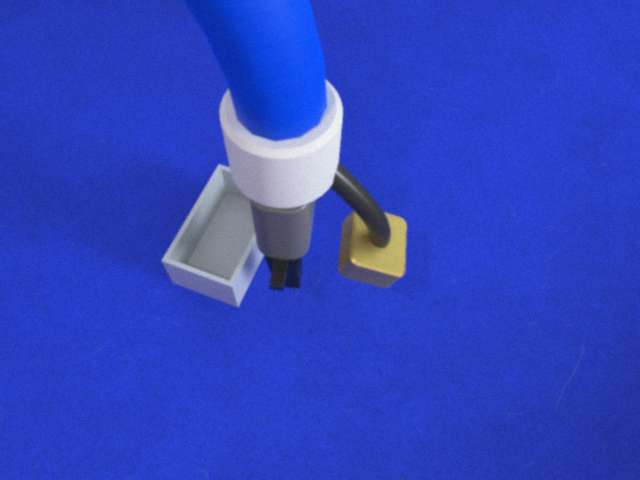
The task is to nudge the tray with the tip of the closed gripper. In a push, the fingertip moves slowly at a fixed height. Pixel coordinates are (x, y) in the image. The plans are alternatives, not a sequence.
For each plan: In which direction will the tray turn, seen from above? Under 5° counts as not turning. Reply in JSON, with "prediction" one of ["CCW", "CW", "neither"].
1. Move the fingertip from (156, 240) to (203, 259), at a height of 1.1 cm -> {"prediction": "CCW"}
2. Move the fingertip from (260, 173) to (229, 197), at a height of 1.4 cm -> {"prediction": "CCW"}
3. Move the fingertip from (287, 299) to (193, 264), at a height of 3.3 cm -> {"prediction": "CW"}
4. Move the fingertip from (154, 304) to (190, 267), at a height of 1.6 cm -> {"prediction": "neither"}
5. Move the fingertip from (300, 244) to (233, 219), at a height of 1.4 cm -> {"prediction": "CCW"}
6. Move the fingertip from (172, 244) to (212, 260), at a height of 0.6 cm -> {"prediction": "CCW"}
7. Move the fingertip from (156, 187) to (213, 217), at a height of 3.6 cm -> {"prediction": "neither"}
